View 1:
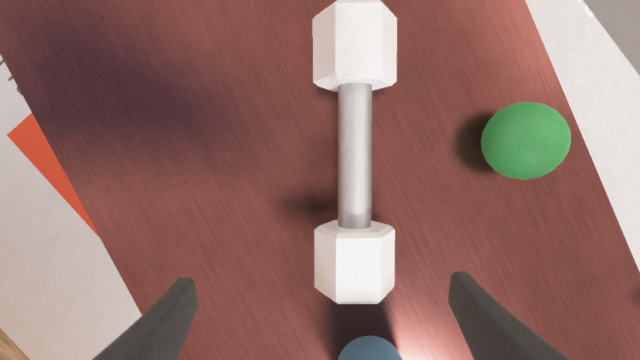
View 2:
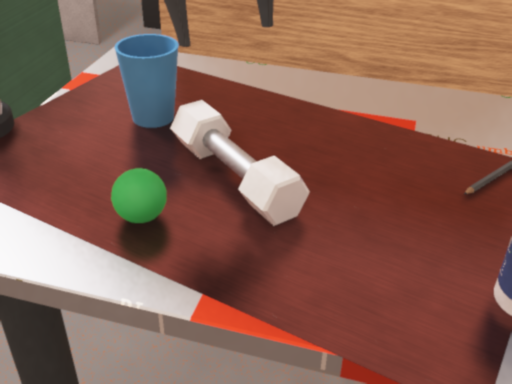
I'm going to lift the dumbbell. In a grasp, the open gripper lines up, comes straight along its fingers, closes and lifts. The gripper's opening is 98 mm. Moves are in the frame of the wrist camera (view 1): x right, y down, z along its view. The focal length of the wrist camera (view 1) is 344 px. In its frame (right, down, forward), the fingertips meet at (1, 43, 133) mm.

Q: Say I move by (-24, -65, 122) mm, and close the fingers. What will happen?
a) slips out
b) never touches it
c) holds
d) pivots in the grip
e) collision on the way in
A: e
